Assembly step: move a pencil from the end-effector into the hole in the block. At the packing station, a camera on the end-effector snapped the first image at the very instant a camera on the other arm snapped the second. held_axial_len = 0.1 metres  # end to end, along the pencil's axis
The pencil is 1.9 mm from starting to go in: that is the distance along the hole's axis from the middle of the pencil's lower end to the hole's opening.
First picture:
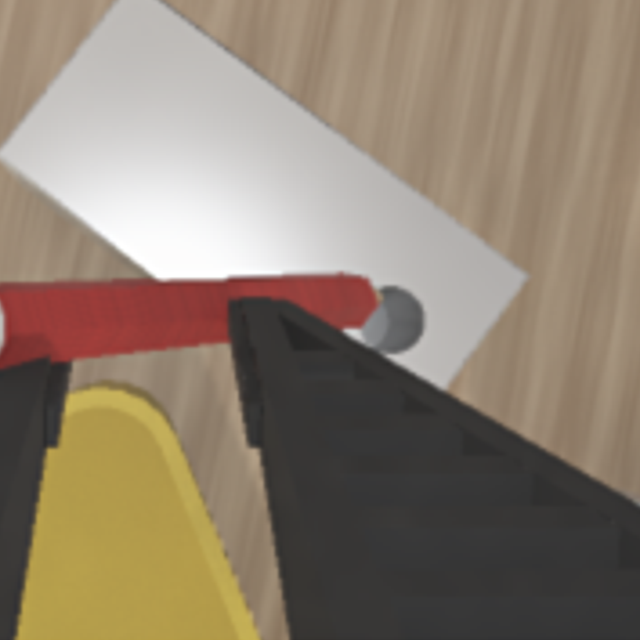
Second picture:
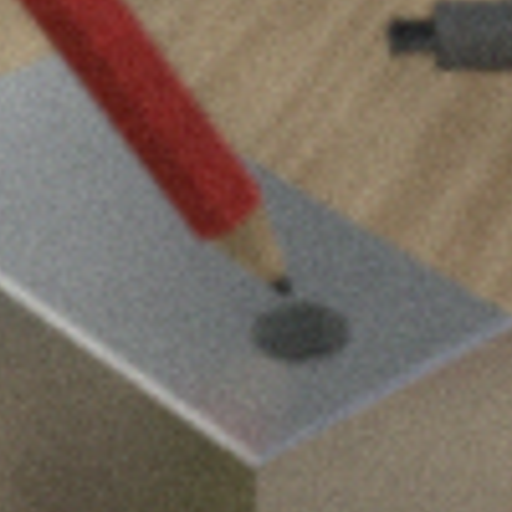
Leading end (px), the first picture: [381, 297]
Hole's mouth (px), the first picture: [391, 320]
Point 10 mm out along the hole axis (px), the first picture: [403, 319]
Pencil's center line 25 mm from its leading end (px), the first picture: [302, 303]
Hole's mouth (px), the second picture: [299, 332]
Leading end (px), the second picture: [289, 294]
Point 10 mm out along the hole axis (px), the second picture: [298, 240]
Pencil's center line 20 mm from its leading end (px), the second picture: [166, 129]
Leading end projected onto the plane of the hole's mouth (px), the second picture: [289, 311]
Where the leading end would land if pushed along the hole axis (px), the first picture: [379, 298]
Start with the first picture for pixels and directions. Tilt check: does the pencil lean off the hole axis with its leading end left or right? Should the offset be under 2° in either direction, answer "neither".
Right
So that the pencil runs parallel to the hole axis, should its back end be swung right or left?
Right
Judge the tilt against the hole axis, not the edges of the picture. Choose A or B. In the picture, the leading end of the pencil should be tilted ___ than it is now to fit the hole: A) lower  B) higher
A
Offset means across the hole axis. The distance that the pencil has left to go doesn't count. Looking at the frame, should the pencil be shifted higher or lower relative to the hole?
Lower
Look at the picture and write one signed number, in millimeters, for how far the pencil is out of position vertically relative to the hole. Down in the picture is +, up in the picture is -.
-3 mm
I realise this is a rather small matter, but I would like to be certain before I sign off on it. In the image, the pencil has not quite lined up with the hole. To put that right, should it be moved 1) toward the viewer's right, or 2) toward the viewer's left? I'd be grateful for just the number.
1
